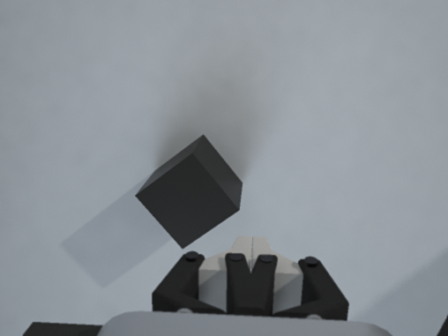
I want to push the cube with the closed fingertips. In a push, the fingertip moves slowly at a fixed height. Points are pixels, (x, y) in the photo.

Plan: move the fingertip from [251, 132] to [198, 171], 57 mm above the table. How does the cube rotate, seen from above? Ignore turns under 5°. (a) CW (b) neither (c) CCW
c

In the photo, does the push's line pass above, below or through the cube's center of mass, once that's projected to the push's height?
Above it

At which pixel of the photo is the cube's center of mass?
[193, 188]

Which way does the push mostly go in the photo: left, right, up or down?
left
